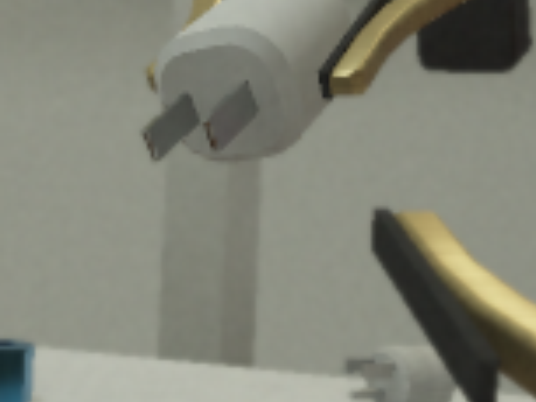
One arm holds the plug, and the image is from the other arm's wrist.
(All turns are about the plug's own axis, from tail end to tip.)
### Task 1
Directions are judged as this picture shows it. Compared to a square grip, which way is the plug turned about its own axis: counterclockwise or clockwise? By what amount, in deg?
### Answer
Counterclockwise, 11 deg
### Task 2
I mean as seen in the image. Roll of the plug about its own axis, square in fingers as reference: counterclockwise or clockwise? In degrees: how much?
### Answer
Counterclockwise, 11 deg
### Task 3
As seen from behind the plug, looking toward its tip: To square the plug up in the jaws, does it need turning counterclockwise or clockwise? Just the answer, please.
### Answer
Counterclockwise
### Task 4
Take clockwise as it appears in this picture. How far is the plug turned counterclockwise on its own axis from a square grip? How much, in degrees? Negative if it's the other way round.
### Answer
11
